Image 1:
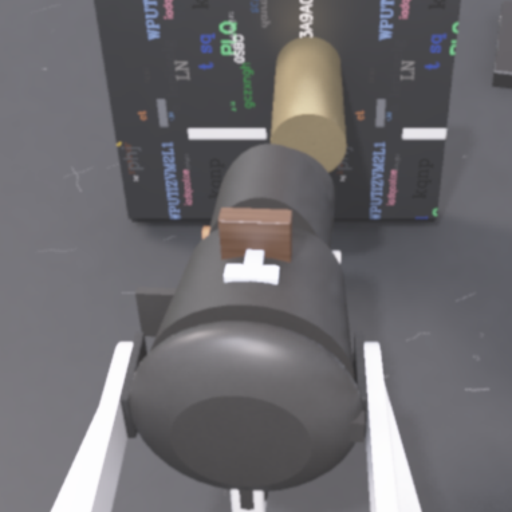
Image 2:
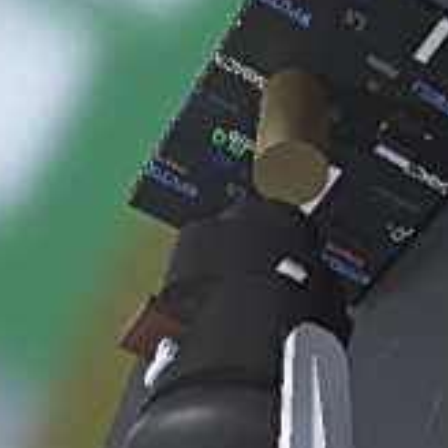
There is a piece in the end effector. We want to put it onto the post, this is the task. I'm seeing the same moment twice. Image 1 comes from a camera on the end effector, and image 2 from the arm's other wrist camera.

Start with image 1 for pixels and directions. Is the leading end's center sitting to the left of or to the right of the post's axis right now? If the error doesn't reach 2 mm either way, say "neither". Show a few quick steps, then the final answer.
Leading end at (279, 192), post at (308, 146)
Gap along the axis ≈ 23.0 mm
Pushed straight on, it lands at (282, 139)
Its miss has a component of 26.5 px to the left
Scale that way ≈ 3.88 px/mm
Offset = 26.5 / 3.88 = 6.8 mm
Final answer: left

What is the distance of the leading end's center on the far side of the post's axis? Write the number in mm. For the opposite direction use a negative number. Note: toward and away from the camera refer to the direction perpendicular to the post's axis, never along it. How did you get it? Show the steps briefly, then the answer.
Image 1: leading end at (279, 192), post at (308, 146)
Image 2: leading end at (266, 241), post at (291, 174)
Let g be the gap along the axis, d the offset away from image 1's camera, and s the offset to the right in image 1
s ≈ -6.8 mm
In image 1 it looks 10.8 mm out along the axis: 0.55 g + 0.84 d + 0.03 s = 10.8
In image 2 it looks -5.2 mm across the axis (right is positive): 0.85 d + 0.52 s = -5.2
Solving: g = 23.0 mm, d = -2.0 mm
Final answer: -2.0
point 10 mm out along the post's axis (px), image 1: (308, 168)
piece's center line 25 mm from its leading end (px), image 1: (268, 264)
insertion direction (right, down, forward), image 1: [0.00, -0.55, 0.84]
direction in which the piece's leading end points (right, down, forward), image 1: [0.06, -0.55, 0.84]
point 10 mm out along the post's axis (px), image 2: (290, 195)
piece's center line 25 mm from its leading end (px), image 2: (256, 316)
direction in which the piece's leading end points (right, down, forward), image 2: [0.03, -0.59, 0.81]
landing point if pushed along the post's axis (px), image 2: (270, 189)

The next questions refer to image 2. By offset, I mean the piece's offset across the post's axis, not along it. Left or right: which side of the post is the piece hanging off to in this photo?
left

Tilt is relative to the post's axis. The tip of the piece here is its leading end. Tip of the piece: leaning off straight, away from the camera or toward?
Toward

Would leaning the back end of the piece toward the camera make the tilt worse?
No
